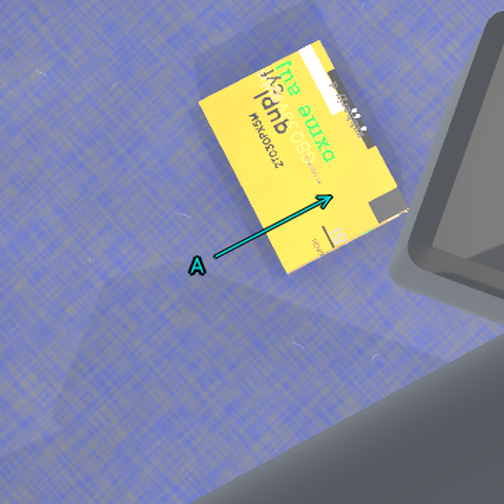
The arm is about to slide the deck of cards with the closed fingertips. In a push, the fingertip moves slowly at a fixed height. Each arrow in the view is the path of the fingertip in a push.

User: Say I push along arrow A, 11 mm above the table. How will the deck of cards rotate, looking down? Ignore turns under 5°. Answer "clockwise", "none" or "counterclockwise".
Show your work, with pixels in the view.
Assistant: The push goes from (215, 256) to (330, 197).
In the view, it goes mostly right.
The center of mass is at (303, 157).
The push's line passes below the center of mass.
Pushing right, below the center of mass, turns it counterclockwise.
Answer: counterclockwise
